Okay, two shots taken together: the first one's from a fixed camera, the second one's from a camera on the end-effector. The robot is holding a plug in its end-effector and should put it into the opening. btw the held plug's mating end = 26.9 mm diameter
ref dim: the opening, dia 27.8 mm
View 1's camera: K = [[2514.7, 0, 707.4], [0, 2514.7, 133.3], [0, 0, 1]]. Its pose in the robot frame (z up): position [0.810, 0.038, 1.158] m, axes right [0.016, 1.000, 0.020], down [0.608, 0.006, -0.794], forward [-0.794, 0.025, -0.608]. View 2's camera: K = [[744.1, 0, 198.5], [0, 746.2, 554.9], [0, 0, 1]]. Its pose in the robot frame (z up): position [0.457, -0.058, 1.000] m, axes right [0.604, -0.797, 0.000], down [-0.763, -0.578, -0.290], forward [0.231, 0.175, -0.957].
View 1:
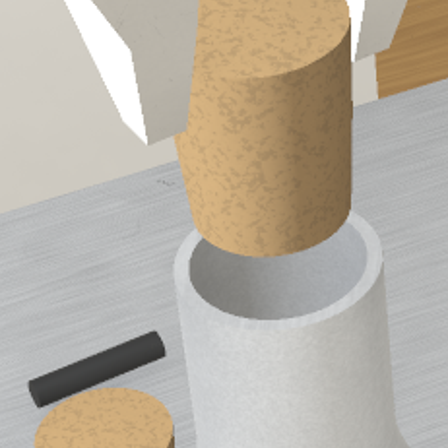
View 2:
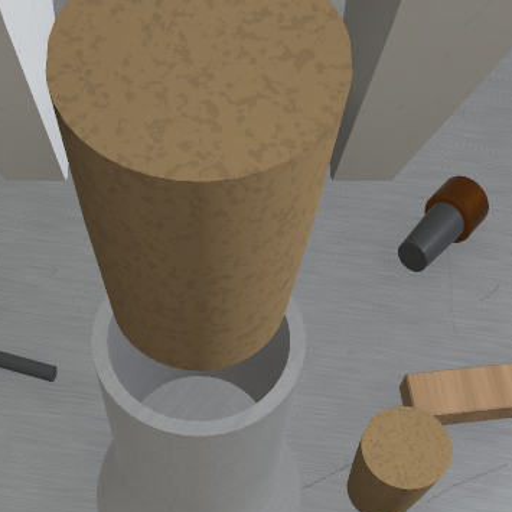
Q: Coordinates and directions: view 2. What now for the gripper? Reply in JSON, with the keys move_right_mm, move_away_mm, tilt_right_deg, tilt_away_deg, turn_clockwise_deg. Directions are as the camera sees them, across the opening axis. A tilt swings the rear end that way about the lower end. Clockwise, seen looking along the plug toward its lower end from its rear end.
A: {"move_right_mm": -0.1, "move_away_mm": 0.0, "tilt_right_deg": 0, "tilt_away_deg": 0, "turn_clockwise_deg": 0}

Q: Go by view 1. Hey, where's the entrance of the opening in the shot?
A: [278, 261]

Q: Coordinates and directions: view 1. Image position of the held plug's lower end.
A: [272, 206]

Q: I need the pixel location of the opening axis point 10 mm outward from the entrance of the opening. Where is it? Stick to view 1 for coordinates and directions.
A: [273, 211]

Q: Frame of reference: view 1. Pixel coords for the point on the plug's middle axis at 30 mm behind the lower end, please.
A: [254, 47]

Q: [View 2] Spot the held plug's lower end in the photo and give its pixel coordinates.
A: [199, 292]

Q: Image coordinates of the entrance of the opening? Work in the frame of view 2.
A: [198, 338]

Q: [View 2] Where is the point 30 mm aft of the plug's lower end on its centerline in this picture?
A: [199, 100]

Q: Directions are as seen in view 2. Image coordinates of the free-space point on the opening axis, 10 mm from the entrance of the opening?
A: [198, 297]

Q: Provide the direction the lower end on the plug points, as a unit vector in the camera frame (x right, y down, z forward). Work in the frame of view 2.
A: [0.00, 0.29, 0.96]

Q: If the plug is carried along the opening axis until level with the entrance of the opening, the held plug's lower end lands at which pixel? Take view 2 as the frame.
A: [199, 338]

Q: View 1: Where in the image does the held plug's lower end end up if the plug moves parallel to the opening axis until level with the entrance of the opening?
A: [278, 261]
